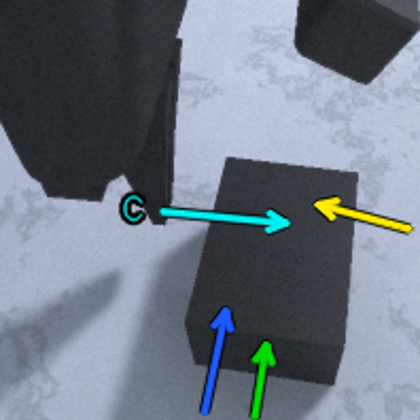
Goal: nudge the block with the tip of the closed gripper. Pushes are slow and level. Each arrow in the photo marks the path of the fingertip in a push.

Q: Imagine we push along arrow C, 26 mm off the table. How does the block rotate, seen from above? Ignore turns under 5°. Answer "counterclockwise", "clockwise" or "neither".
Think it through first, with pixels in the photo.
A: The push goes from (163, 211) to (285, 223).
In the photo, it goes mostly right.
The center of mass is at (278, 266). Projected to the push's height, it's at (278, 257).
The push's line passes above the center of mass.
Pushing right, above the center of mass, turns it clockwise.
Answer: clockwise
